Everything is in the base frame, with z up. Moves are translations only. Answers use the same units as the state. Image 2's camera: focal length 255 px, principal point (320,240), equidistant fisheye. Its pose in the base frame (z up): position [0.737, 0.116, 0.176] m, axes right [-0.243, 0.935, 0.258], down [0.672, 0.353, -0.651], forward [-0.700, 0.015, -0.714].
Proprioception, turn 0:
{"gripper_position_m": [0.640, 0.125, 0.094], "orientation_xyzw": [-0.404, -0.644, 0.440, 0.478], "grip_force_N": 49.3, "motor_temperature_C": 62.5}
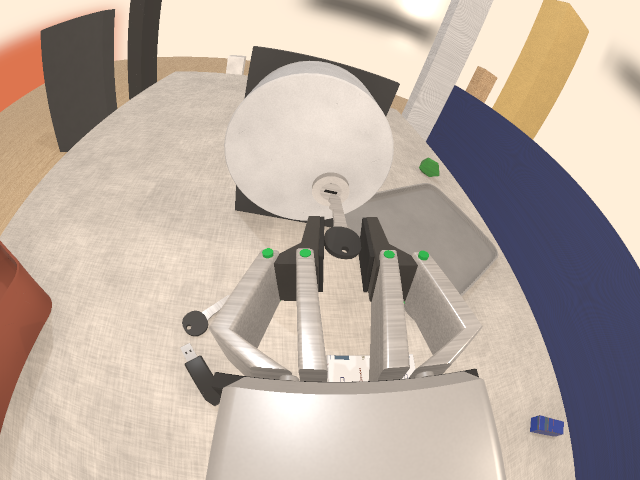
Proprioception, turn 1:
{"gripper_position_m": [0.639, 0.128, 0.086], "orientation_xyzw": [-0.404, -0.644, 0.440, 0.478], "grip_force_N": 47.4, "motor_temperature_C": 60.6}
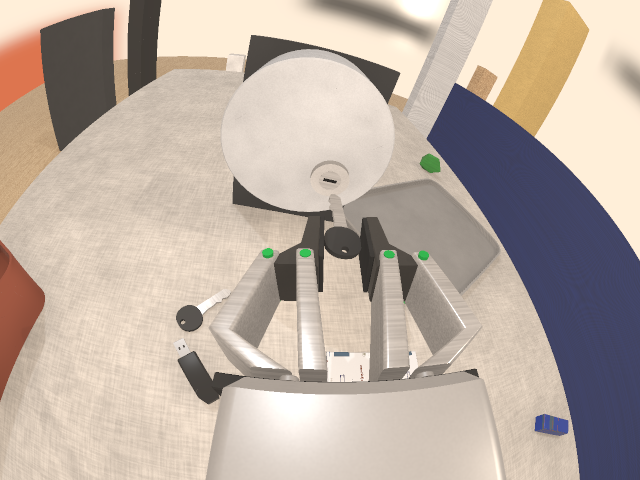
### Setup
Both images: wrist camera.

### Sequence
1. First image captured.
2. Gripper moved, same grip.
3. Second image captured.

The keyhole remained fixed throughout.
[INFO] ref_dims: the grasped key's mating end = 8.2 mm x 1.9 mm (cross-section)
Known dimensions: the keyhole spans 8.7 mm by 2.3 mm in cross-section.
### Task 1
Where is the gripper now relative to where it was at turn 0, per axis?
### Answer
[-0.001, 0.003, -0.008]
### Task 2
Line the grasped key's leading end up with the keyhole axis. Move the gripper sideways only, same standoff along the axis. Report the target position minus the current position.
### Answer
[0.001, -0.002, 0.003]
